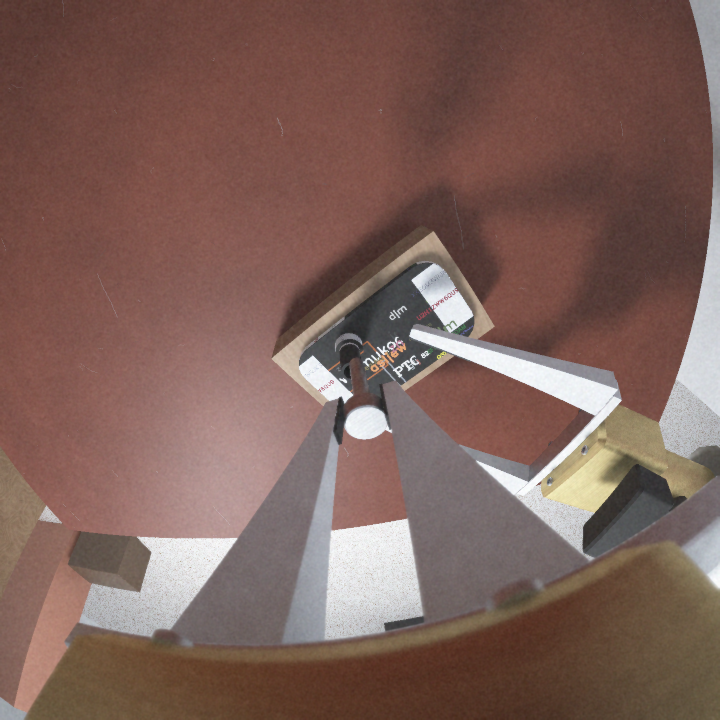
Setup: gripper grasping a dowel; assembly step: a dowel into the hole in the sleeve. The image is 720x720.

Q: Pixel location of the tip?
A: [356, 363]
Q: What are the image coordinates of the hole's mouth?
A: [352, 371]
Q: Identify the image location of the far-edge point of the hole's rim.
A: [353, 378]
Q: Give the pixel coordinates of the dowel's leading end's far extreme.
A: [357, 370]
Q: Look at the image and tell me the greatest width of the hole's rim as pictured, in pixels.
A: 17
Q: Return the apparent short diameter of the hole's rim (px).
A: 14
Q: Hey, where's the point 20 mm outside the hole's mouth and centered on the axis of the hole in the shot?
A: [355, 398]
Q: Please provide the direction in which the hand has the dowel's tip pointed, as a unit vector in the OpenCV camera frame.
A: [-0.10, -0.48, 0.87]
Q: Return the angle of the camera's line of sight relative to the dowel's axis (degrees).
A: 30
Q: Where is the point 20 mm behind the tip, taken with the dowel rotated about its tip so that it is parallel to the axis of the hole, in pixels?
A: [360, 390]
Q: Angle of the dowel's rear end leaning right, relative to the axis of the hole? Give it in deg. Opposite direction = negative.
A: 0
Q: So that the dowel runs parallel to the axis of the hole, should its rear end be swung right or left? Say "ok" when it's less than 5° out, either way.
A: ok
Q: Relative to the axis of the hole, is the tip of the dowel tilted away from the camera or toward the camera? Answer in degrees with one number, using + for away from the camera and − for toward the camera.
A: 0
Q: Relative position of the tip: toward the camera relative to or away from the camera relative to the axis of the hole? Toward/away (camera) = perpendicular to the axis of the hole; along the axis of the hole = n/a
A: toward
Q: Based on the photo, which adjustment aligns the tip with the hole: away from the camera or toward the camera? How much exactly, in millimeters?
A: 6.4 mm away
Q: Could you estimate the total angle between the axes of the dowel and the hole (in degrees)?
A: 0
